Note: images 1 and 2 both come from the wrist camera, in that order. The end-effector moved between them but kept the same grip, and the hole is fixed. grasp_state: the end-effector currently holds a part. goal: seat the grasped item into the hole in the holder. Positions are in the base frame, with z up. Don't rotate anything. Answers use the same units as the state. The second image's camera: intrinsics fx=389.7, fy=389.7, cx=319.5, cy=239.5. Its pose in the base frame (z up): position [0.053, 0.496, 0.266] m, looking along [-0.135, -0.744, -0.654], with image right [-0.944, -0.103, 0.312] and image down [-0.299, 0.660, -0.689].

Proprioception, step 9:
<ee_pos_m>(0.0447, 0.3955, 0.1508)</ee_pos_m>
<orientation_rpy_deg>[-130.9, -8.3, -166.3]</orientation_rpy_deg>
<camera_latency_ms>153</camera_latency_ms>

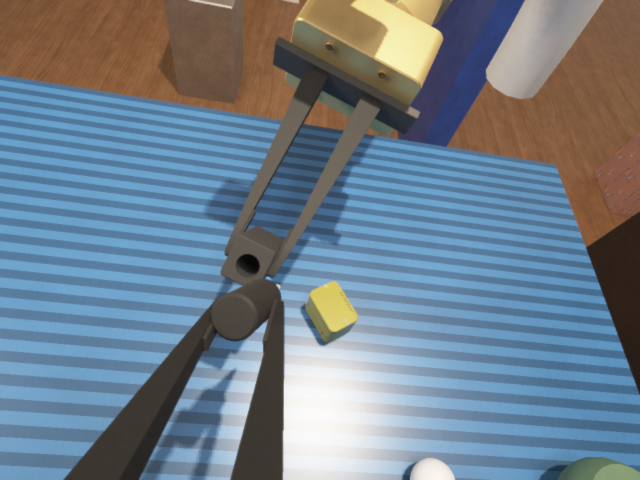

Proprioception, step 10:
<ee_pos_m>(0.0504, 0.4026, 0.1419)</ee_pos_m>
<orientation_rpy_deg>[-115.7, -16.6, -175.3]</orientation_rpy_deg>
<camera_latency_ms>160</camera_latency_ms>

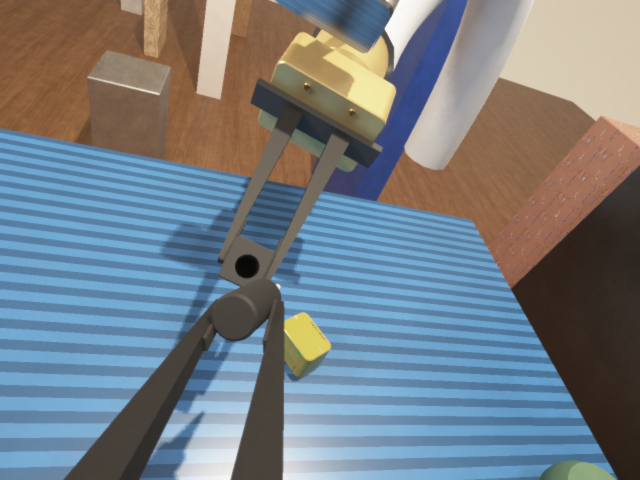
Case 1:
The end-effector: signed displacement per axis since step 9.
(0.0057, 0.0071, -0.0089)

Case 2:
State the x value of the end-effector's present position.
0.0504 m
